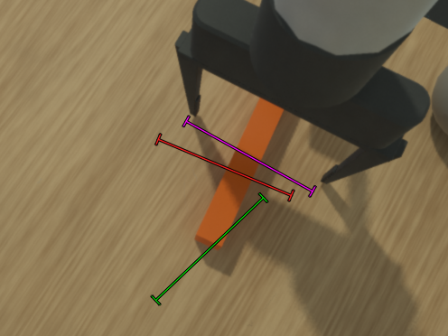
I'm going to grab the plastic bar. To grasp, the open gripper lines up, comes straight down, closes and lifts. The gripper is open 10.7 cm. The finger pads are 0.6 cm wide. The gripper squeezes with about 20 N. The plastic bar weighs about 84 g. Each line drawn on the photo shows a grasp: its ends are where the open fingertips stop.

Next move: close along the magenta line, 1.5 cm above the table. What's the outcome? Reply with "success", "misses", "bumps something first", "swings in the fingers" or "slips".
success
